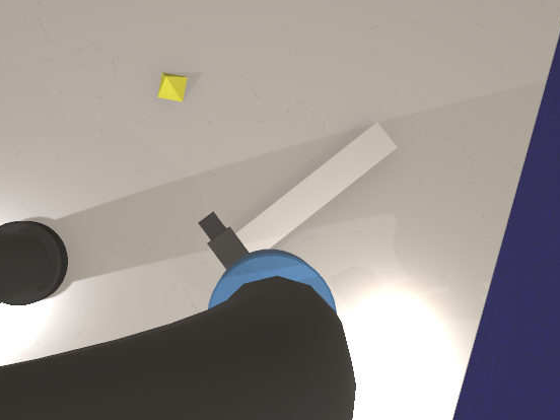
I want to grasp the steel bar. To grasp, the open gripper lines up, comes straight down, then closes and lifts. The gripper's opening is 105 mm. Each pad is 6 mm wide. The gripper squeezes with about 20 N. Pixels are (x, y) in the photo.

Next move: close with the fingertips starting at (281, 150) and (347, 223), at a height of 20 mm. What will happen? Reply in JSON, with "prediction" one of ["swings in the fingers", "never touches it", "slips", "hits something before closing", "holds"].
{"prediction": "never touches it"}
